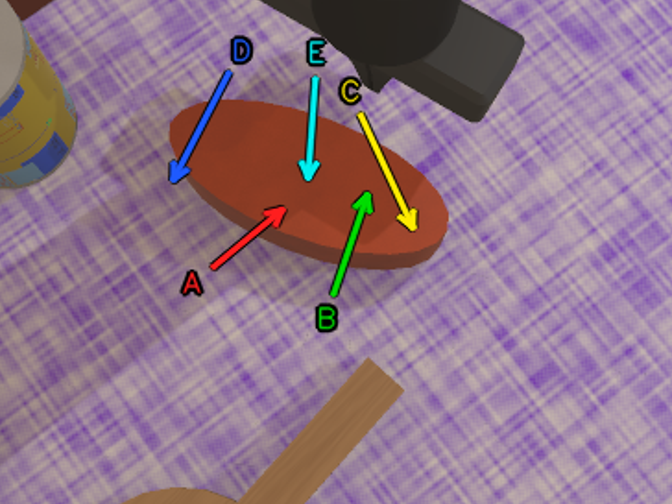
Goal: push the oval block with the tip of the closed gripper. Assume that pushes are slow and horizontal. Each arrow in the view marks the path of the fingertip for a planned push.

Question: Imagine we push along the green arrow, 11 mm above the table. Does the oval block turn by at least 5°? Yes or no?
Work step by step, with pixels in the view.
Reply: The push goes from (333, 294) to (367, 194).
In the view, it goes mostly up.
The center of mass is at (308, 186). Projected to the push's height, it's at (308, 191).
The push's line passes right of the center of mass.
Pushing up, right of the center of mass, turns it counterclockwise.
Answer: Yes
